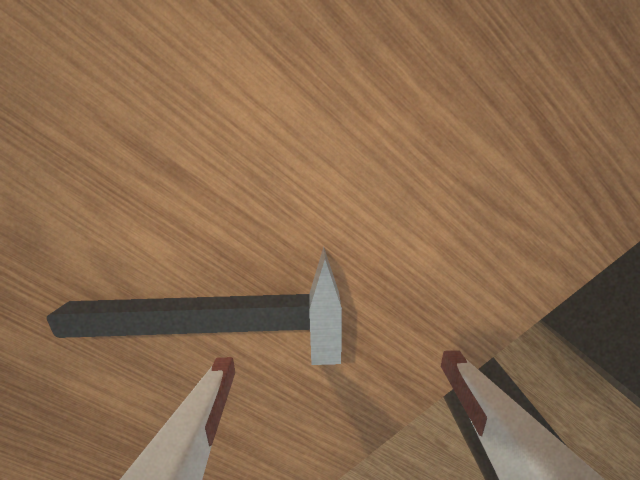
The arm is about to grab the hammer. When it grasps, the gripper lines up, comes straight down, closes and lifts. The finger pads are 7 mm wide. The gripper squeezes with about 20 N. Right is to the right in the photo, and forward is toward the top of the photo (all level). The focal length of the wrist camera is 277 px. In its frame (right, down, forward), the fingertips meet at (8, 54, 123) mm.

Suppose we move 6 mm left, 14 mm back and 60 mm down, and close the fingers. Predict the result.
A finger hits the hammer on the way in.

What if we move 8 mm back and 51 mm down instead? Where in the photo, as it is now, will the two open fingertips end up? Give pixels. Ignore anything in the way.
(257, 311) and (403, 307)
